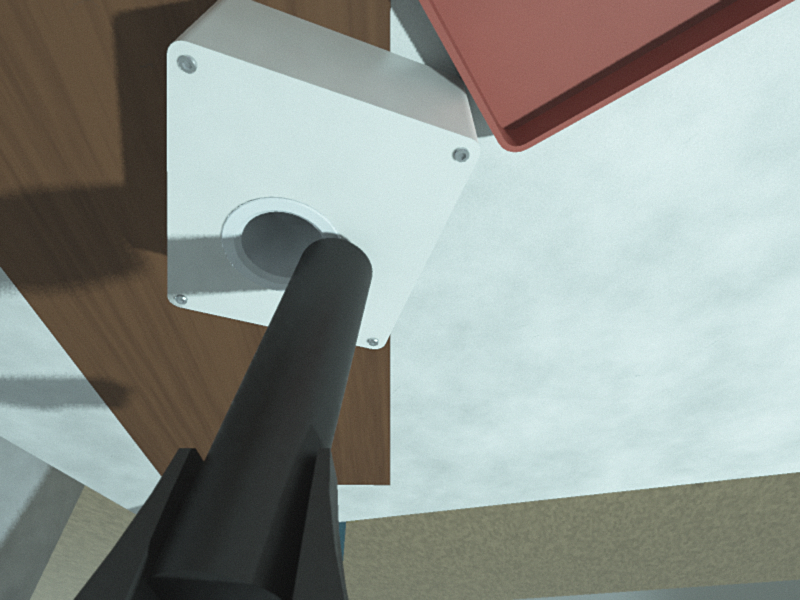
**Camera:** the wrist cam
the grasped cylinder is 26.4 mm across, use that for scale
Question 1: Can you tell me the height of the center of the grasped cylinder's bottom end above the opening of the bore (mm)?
5.8 mm
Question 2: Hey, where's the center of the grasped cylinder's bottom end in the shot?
(336, 269)
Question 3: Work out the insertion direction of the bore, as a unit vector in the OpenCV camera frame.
[0.00, -0.70, 0.71]
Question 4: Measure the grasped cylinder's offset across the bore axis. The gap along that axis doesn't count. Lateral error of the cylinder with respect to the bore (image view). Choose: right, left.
Right
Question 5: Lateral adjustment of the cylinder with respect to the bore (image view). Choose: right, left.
Left
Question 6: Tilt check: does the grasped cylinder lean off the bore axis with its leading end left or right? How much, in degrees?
Right, 7.0 deg
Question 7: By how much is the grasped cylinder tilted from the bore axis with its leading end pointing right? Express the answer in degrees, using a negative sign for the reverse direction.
7.0
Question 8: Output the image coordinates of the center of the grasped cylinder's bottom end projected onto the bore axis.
(280, 260)
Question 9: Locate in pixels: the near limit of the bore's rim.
(288, 216)
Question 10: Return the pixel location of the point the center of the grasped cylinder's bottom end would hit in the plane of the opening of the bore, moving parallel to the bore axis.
(337, 259)
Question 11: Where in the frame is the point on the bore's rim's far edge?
(278, 279)
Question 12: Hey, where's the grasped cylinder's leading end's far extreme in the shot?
(329, 296)
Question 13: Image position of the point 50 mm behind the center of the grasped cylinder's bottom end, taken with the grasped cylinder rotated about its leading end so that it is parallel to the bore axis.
(319, 385)
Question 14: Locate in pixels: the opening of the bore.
(283, 250)
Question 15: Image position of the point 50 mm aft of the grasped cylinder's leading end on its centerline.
(300, 371)
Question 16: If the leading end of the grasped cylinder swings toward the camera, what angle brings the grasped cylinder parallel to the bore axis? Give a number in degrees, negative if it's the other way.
4.9
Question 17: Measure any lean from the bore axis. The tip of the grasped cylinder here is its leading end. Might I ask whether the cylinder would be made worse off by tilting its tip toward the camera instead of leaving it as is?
No
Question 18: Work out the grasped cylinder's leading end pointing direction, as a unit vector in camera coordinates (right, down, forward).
[0.09, -0.61, 0.78]
